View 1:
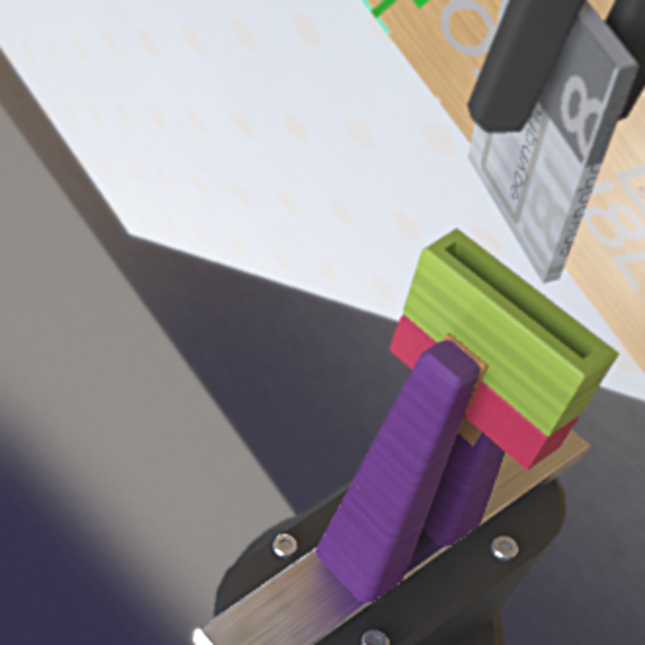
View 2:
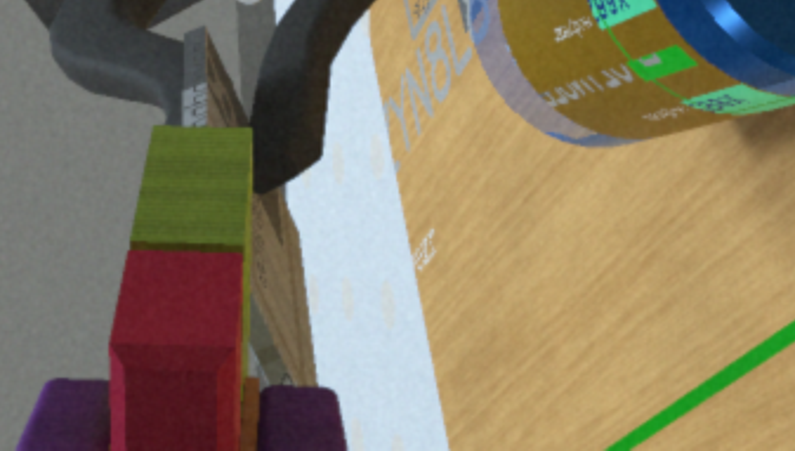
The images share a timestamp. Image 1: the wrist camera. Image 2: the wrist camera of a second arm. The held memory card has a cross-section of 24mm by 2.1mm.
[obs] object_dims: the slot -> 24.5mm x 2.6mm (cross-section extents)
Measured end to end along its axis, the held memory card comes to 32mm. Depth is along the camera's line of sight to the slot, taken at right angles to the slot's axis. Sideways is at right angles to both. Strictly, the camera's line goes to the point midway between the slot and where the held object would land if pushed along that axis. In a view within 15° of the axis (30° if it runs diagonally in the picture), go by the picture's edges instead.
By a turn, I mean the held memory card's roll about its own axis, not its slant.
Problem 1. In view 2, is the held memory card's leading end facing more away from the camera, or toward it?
toward
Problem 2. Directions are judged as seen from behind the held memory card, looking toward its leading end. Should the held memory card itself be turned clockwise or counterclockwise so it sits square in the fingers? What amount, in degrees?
clockwise, 11 degrees
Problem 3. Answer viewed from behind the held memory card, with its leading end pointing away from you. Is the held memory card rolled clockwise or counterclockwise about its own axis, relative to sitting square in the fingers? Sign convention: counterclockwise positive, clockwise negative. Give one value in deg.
11
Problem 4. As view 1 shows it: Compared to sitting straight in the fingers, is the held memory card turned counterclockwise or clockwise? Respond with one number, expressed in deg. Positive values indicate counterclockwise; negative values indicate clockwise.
11
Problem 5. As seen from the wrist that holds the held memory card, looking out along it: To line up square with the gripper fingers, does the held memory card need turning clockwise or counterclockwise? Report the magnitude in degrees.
clockwise, 11 degrees
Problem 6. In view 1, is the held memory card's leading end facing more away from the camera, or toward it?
away
